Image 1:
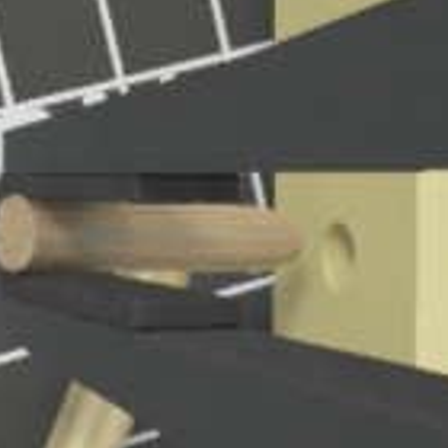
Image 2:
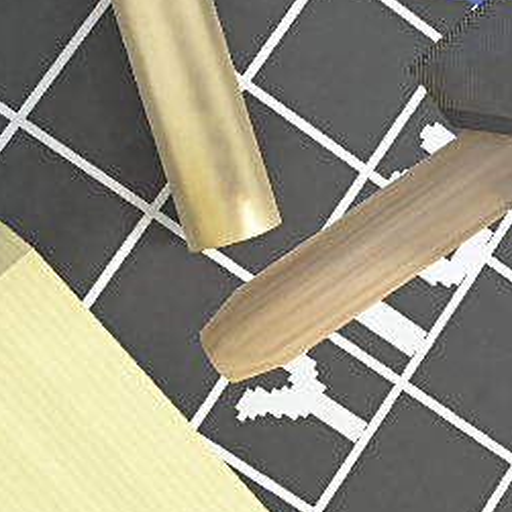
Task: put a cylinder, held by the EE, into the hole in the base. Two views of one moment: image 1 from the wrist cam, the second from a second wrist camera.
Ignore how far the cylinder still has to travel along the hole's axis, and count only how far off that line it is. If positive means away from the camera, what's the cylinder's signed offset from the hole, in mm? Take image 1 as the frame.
+1 mm

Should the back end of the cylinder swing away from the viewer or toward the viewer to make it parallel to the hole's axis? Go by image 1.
away

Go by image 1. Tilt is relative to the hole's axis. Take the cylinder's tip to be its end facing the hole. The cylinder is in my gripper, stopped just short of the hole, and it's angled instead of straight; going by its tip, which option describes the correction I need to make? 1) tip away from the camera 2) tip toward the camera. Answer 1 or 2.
2

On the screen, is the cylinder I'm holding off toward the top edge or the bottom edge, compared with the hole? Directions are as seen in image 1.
top

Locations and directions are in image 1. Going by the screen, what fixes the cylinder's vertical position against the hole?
Bring it lower

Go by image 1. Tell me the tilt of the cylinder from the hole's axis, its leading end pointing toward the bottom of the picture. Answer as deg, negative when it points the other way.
1

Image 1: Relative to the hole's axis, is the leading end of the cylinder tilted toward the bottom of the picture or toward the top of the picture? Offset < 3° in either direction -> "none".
none

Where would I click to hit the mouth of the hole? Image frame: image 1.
(338, 257)

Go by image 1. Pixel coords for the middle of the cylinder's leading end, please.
(287, 240)

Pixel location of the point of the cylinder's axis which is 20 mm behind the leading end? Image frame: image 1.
(147, 236)

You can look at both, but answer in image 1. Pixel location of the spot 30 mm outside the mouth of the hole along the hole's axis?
(71, 262)

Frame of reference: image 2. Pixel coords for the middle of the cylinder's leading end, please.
(218, 356)

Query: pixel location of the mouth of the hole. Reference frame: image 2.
(153, 388)

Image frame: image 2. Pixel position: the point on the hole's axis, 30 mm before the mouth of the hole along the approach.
(441, 130)

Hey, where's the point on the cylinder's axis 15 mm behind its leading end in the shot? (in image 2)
(376, 247)

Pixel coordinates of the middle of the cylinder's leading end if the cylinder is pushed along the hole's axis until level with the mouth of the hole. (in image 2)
(166, 403)

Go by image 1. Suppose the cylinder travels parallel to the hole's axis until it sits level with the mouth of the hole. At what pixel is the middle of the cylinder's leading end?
(331, 239)

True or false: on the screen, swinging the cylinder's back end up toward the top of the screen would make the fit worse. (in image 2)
False

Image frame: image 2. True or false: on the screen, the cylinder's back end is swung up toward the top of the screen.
False
